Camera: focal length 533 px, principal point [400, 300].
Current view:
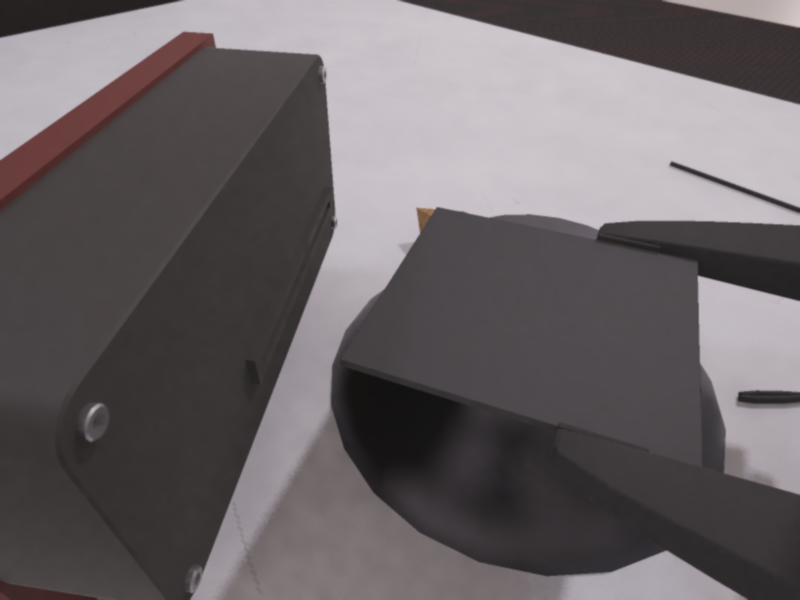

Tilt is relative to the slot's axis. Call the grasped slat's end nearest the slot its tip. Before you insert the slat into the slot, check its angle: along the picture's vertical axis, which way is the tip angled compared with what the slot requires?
Up
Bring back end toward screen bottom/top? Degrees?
Toward screen top, 8°
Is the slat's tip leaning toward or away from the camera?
It's leaning away from the camera.
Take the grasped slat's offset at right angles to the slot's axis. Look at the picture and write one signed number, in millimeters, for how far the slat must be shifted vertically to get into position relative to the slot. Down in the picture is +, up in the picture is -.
+1.5 mm
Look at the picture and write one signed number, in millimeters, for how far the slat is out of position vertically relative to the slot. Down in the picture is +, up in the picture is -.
-1.5 mm
